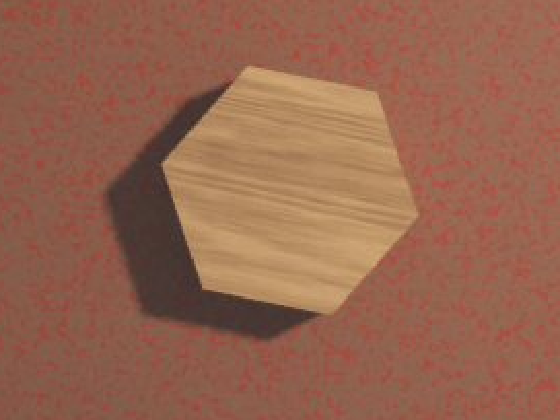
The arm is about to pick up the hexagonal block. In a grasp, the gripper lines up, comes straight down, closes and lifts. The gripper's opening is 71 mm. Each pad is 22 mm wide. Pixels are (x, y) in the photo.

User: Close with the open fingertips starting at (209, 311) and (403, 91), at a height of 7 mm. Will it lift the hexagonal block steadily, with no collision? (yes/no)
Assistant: yes
